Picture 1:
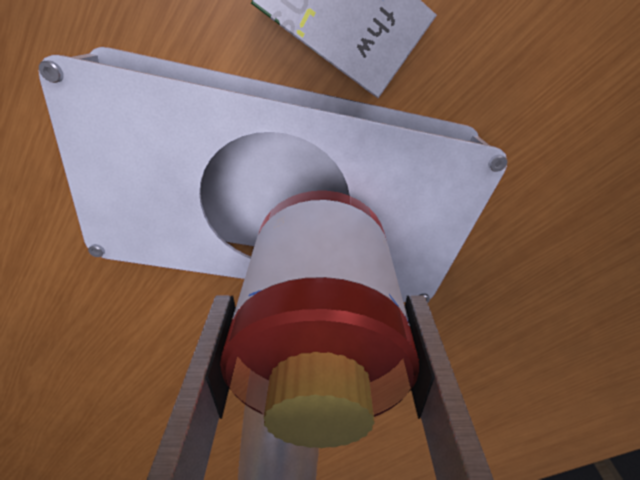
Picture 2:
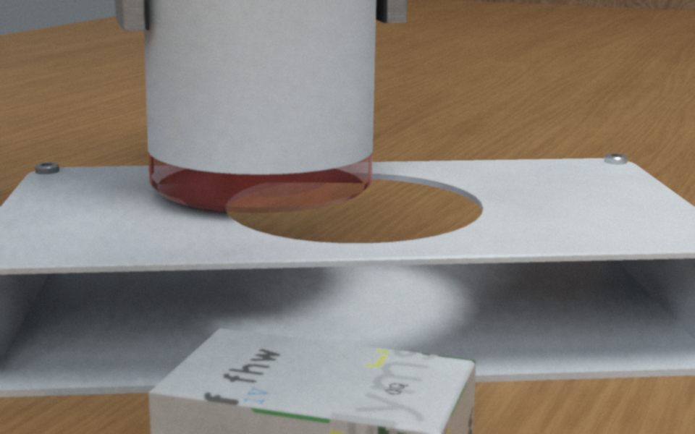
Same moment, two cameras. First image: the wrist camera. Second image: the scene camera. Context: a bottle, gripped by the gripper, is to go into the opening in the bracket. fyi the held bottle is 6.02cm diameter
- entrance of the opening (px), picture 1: x=275, y=207
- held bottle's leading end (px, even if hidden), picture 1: x=321, y=245
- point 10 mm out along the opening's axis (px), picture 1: x=273, y=218
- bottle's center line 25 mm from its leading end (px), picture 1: x=321, y=281
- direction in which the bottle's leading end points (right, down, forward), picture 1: [0.01, -0.58, 0.82]
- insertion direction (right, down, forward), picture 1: [0.00, -0.58, 0.82]
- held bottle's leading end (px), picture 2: x=261, y=184
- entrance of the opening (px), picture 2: x=354, y=204
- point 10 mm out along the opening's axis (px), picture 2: x=354, y=167
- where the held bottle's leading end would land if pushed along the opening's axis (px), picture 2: x=261, y=190
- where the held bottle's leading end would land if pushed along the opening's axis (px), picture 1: x=321, y=243
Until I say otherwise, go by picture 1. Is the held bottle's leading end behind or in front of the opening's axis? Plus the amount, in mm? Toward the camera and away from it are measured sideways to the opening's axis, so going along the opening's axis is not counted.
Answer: behind, 17.4 mm
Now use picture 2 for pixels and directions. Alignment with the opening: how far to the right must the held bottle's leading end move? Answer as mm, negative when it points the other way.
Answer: 24.7
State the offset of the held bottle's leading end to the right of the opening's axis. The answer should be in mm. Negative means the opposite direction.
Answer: -24.7
